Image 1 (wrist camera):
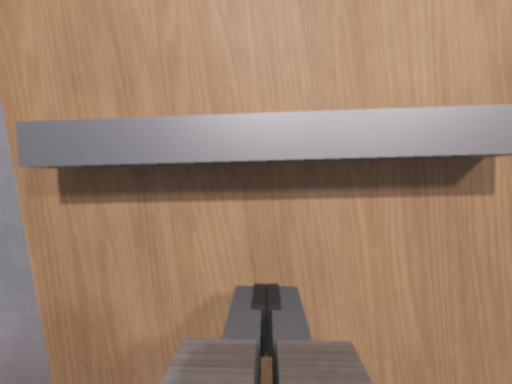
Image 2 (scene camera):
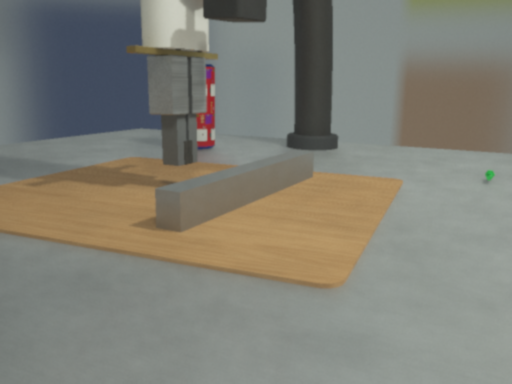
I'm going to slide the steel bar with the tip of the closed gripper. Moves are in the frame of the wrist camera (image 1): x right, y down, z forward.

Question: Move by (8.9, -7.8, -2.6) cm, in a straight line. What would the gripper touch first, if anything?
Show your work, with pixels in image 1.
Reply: Path of the gripper's tip: (266, 304) to (479, 145)
Height above the table: 2.4 cm to 4.3 cm
Nothing is in the way.
Answer: Nothing

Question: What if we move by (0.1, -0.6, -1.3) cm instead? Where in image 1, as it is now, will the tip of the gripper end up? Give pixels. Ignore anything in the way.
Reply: (270, 304)

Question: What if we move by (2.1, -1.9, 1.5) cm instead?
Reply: (301, 260)

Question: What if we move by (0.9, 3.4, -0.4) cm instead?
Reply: (285, 375)

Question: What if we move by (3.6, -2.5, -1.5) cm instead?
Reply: (344, 263)

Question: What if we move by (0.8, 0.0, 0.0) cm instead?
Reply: (280, 304)
